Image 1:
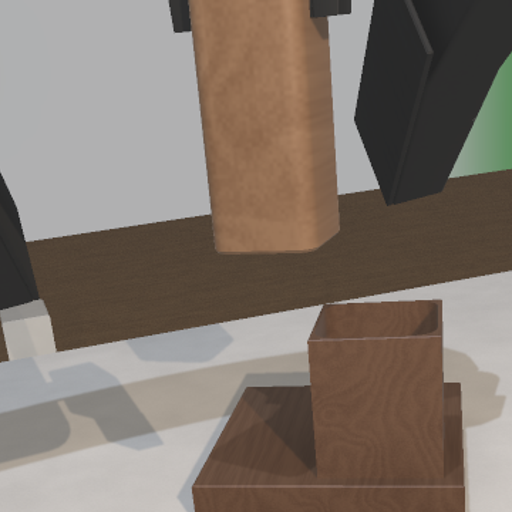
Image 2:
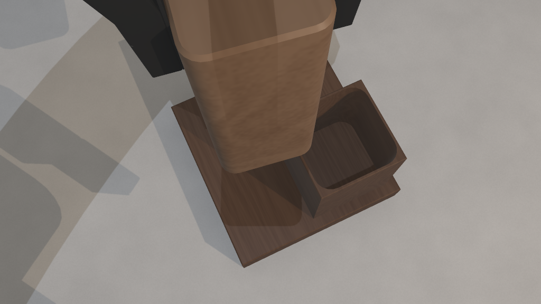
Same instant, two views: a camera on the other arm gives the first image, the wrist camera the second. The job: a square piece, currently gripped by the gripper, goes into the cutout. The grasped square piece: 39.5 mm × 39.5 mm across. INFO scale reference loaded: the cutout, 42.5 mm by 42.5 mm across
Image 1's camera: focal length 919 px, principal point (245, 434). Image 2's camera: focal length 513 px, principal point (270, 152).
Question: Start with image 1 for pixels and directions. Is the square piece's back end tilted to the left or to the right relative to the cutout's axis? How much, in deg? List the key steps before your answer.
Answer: Tip at (278, 242)
50 mm back along its center line: (267, 100)
If it were straight, that would be at (266, 100)
The difference has a component of 0.3 px to the right
At about 2.85 px/mm, that's 0.3 / 2.85 = 0.1 mm
Its back end leans asin(0.1 / 50) = 0° that way
=> 0 deg
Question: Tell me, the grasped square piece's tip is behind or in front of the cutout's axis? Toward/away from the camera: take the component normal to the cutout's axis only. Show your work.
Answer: Image 1: tip at (278, 242), cutout at (377, 318)
Image 2: tip at (257, 122), cutout at (342, 136)
Let g be the gap along the axis, d the offset away from image 1's camera, and s the offset to the right in image 1
s ≈ -34.3 mm
In image 1 it looks 30.2 mm out along the axis: 0.96 g + 0.28 d + 0.02 s = 30.2
In image 2 it looks -35.7 mm across the axis (right is positive): -0.81 d + 0.58 s = -35.7
Solving: g = 26.5 mm, d = 19.5 mm
=> behind
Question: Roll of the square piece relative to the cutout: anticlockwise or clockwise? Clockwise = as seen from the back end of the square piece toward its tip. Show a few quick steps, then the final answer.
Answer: Across its tip, its midline runs from (232, 243) to (326, 241)
Matched to the cutout, that would run from (230, 245) to (328, 239)
So it's rolled about 9° clockwise
=> clockwise
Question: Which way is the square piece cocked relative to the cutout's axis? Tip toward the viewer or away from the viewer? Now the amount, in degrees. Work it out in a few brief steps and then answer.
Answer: If it were straight, the square piece would be seen about 78° from end-on
It's seen about 79° from end-on
Its back end leans 79 - 78 = 1° away from the viewer, so its tip points toward the viewer
=> 1 deg toward
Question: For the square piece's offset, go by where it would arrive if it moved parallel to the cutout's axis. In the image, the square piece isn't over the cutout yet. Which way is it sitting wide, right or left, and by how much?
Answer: Left, 34.3 mm
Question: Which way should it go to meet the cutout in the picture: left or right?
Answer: Right
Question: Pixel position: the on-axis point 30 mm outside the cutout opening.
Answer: (374, 235)
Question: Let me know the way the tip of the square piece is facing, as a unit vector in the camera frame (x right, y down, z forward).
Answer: [0.09, 0.92, 0.38]
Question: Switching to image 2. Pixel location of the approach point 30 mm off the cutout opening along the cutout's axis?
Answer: (350, 113)
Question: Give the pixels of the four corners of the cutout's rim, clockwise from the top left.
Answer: (282, 117), (360, 82), (403, 156), (322, 195)
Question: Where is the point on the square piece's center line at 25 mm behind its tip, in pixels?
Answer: (254, 98)
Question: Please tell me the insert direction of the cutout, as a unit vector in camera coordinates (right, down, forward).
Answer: [0.01, 0.30, 0.95]
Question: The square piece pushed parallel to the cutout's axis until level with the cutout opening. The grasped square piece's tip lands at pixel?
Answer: (259, 141)
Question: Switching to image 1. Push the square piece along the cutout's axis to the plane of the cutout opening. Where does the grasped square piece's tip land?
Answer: (284, 311)
